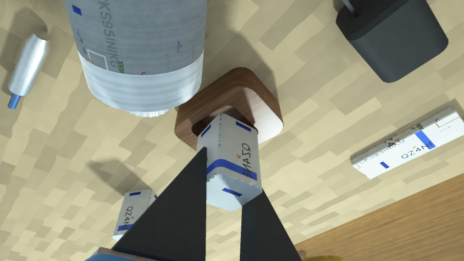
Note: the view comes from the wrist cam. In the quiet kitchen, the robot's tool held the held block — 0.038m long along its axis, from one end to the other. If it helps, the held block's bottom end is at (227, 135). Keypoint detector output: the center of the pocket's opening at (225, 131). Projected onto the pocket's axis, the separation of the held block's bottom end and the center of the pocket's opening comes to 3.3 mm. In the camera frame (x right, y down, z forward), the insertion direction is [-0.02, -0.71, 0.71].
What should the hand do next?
Roll the held block 17° clockwise, as seen from its tail end. Then slide it straight in.
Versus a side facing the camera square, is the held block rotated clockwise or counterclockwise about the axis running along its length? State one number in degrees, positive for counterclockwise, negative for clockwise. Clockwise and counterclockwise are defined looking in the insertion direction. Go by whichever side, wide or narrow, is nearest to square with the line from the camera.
-34
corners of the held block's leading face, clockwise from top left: (220, 111), (260, 131), (232, 155), (195, 138)
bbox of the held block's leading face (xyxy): [195, 111, 260, 155]
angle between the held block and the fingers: 0°
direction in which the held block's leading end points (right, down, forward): [0.00, -0.72, 0.69]
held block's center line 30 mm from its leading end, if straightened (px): (227, 178)
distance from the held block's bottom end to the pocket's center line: 1 mm
